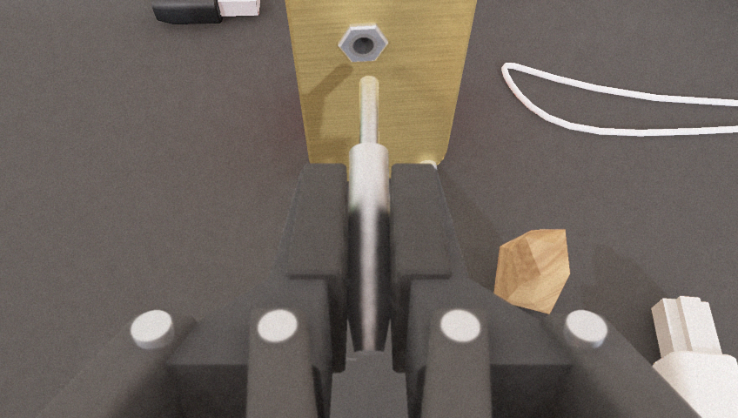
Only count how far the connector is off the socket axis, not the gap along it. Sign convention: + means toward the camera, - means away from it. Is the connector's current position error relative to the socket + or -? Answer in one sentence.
The error is -.
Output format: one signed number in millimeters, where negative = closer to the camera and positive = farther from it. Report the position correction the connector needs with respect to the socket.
-3.0
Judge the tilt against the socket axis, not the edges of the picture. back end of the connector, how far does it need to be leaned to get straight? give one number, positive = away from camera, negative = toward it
-8°
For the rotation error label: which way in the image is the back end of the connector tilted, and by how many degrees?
Left, 6°
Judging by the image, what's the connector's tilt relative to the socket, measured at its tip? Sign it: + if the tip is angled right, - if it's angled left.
6°
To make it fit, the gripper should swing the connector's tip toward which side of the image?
Left
